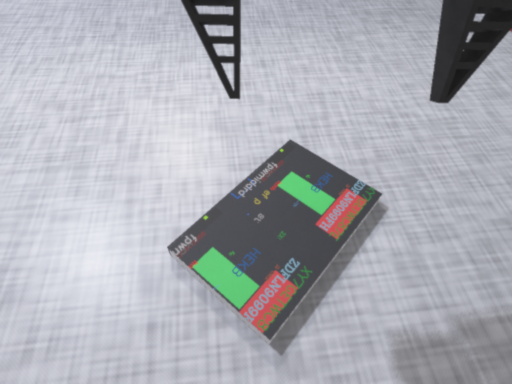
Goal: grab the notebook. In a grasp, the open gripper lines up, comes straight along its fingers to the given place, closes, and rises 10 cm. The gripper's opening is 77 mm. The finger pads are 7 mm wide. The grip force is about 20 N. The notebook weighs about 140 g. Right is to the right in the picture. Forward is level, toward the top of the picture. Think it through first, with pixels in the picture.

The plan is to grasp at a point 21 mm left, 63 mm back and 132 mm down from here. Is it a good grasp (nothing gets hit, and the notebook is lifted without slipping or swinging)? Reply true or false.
Open fingertips: (204, 344) and (331, 344)
Their height above the table: 9 mm
Way in: clear.
The fingers overlap it by 5 mm from their tips.
They meet a corner or a slope.
That's too steep for friction to hold.
Answer: false
